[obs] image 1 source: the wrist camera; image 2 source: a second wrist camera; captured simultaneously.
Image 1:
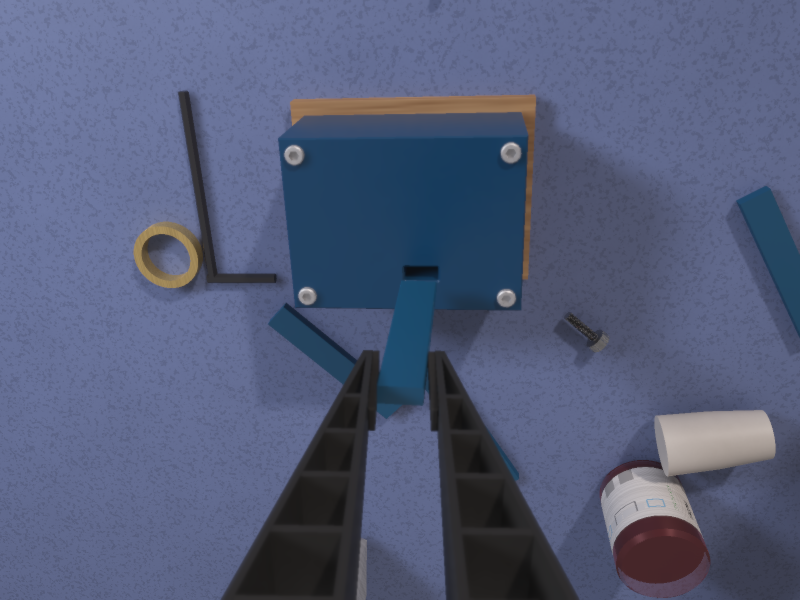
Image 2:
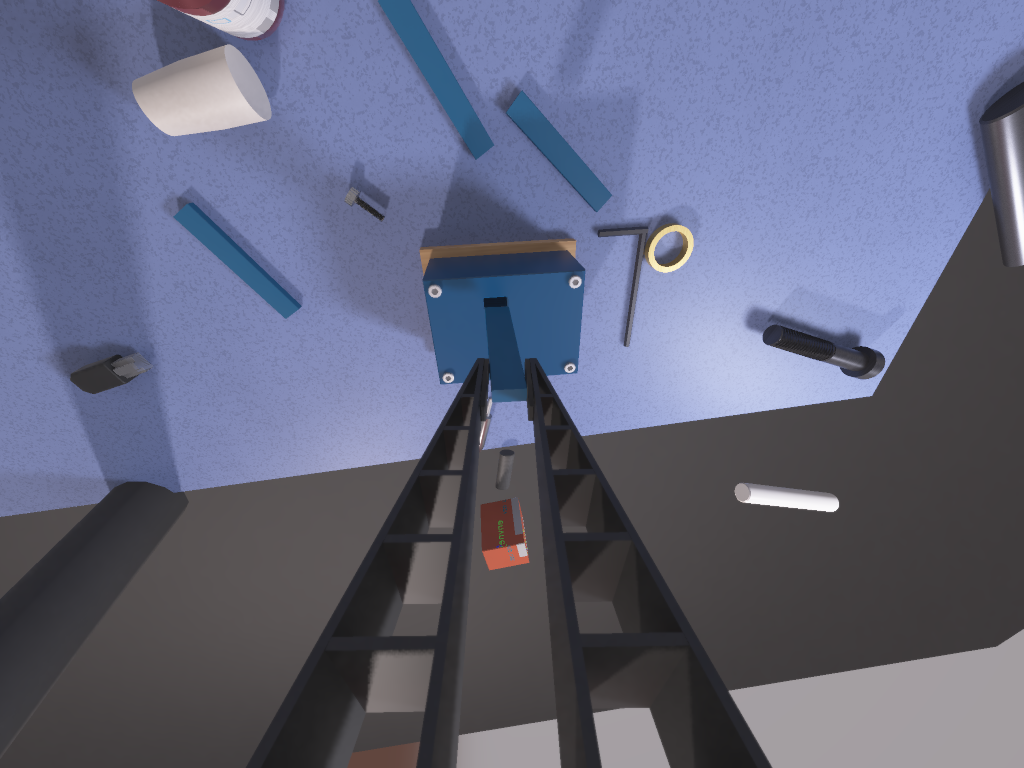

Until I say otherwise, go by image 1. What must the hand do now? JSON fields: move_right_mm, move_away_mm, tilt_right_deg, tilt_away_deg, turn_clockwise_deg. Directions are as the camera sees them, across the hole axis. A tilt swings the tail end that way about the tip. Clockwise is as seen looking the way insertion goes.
{"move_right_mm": 0.0, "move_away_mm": 0.0, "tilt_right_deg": 0, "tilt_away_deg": 1, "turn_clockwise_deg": -2}

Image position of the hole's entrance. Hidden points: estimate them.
(421, 274)

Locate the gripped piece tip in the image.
(418, 287)

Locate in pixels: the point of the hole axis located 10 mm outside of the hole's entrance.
(419, 285)

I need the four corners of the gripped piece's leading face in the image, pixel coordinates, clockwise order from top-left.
(401, 280), (436, 281), (436, 295), (400, 294)

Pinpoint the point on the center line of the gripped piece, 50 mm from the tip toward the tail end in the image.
(406, 357)

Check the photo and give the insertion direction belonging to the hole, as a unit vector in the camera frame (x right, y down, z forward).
[0.10, -0.42, 0.90]

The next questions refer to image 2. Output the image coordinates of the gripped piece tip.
(497, 311)

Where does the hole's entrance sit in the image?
(495, 302)

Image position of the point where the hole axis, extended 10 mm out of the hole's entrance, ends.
(496, 309)

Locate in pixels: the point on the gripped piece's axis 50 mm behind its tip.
(504, 363)

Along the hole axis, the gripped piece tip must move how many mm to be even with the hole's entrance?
12.5 mm

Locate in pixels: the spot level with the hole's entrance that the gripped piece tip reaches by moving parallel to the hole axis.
(495, 302)

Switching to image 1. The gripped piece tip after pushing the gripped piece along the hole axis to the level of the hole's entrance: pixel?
(421, 274)
